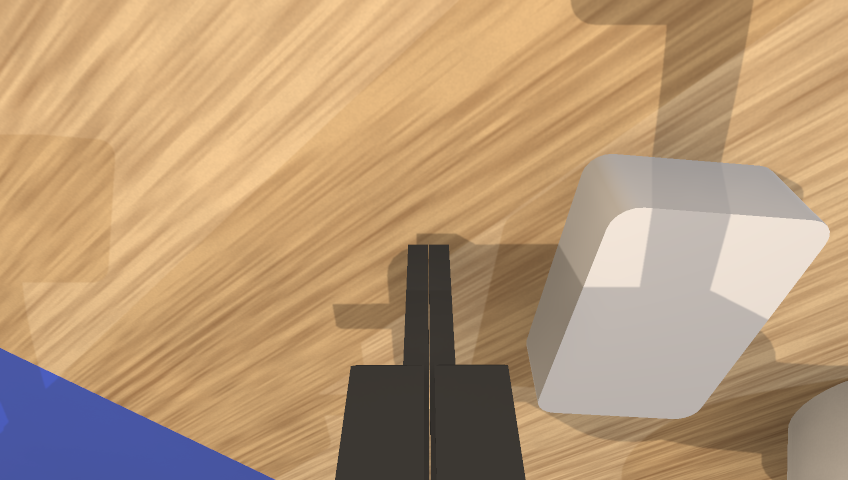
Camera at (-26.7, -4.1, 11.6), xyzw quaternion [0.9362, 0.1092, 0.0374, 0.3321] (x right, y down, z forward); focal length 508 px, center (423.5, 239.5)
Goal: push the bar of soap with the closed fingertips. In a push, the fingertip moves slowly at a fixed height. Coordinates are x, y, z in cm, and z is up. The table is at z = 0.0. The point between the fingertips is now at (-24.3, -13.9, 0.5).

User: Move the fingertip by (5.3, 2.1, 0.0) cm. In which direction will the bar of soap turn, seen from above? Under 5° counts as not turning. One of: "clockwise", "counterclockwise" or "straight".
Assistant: clockwise

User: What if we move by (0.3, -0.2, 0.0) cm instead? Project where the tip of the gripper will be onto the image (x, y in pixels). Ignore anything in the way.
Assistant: (437, 277)

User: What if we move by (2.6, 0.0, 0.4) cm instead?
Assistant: (513, 295)

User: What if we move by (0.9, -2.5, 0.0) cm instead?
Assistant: (437, 331)
